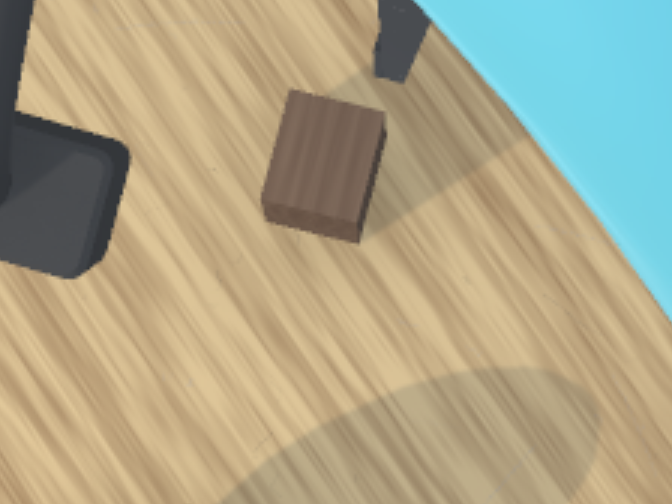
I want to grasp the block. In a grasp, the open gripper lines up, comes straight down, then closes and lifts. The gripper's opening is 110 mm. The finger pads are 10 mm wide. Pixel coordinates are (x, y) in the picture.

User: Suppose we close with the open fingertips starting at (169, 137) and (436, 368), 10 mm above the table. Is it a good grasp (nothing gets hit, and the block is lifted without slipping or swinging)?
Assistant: No.
